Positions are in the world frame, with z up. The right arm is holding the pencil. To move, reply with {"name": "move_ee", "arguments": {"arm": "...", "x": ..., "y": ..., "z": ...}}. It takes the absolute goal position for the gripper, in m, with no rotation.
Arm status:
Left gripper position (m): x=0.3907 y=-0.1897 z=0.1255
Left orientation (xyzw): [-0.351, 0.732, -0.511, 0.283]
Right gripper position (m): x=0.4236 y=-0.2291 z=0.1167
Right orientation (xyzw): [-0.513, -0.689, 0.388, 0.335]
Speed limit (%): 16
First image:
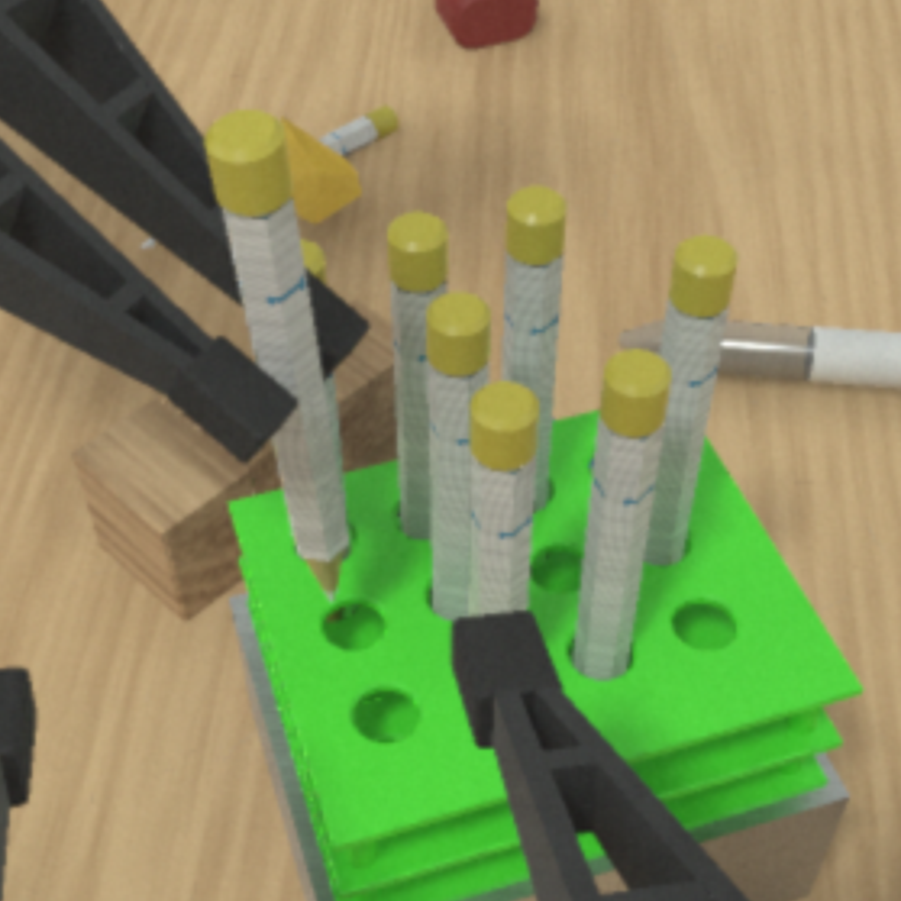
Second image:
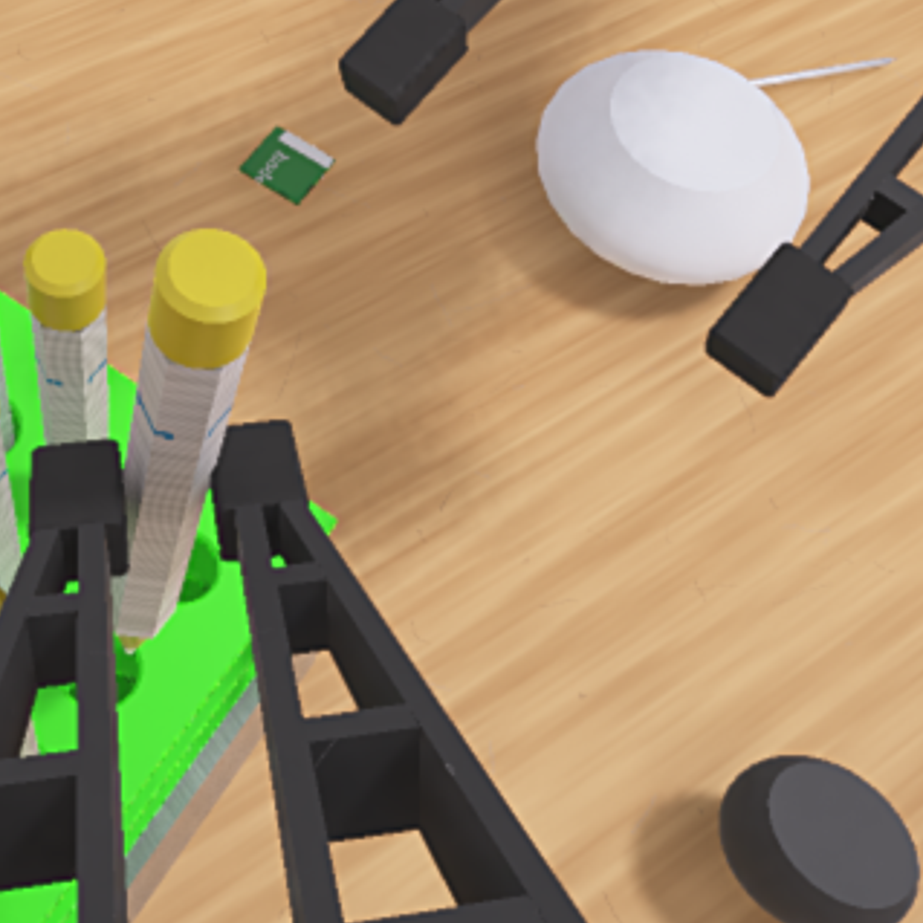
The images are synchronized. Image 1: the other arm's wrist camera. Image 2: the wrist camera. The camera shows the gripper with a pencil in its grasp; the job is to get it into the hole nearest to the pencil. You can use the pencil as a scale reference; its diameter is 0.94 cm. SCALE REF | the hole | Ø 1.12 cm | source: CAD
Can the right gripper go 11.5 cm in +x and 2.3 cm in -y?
{"name": "move_ee", "arguments": {"arm": "right", "x": 0.5386, "y": -0.2521, "z": 0.1167}}
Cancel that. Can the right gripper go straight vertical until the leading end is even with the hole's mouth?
{"name": "move_ee", "arguments": {"arm": "right", "x": 0.4236, "y": -0.2291, "z": 0.1061}}
